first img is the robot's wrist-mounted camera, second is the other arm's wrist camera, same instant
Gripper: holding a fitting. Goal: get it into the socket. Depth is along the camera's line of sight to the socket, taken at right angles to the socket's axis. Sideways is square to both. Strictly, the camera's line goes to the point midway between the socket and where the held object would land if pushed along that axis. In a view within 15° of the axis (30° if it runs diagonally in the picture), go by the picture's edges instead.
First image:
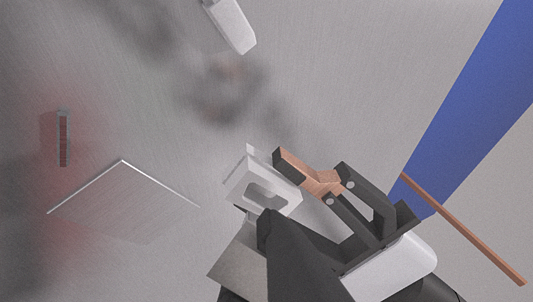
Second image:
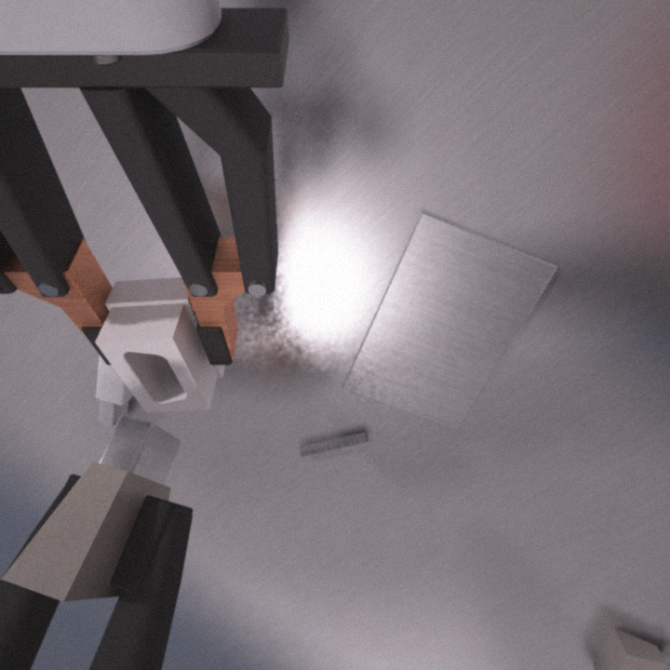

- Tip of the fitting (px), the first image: (262, 229)
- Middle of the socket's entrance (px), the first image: (264, 199)
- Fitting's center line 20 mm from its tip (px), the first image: (264, 252)
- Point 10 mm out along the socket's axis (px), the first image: (266, 212)
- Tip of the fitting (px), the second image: (154, 429)
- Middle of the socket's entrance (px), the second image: (157, 379)
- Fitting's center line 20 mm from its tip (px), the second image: (122, 503)
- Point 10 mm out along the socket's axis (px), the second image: (148, 407)
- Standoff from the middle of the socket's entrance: 17.5 mm
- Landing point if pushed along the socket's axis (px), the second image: (170, 378)
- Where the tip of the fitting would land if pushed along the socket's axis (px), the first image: (259, 204)
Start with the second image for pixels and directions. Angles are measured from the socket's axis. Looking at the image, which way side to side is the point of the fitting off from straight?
Right
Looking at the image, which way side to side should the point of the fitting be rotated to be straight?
Left
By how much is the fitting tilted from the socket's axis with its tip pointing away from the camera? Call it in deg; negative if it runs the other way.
-20.1
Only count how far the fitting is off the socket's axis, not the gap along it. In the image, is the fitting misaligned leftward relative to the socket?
No
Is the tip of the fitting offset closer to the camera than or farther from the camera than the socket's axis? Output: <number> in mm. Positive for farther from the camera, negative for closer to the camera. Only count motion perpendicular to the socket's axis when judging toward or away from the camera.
-1.8
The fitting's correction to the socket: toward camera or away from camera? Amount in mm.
Away from camera, 1.8 mm.
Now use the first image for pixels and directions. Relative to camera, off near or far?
Far
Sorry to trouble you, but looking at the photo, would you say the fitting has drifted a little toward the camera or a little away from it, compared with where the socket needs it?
away
